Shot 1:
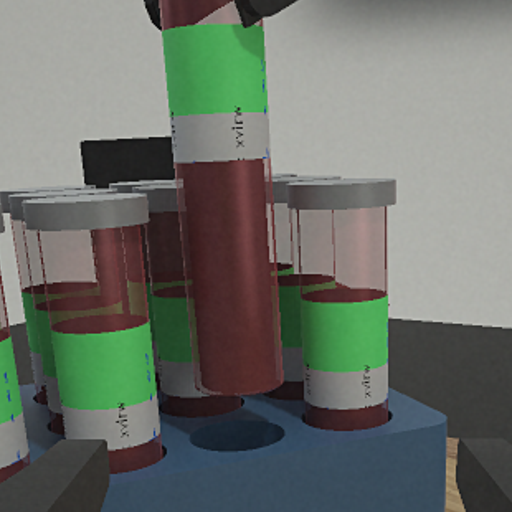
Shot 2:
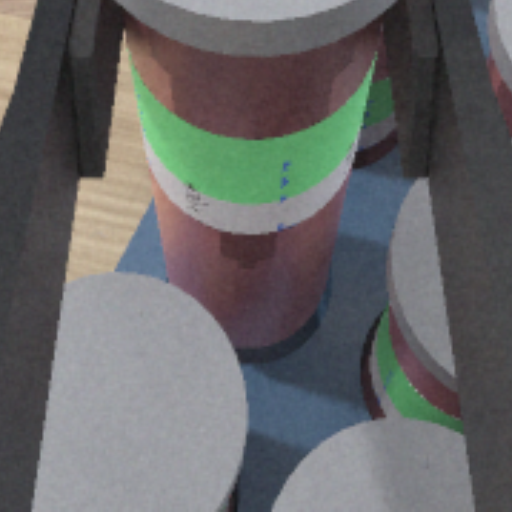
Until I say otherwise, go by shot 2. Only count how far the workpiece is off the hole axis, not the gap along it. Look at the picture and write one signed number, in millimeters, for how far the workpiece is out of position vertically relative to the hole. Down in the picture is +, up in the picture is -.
+2.0 mm

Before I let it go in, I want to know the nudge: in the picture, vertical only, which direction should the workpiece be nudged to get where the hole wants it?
Up

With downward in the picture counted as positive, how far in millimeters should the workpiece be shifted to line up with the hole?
-2.0 mm
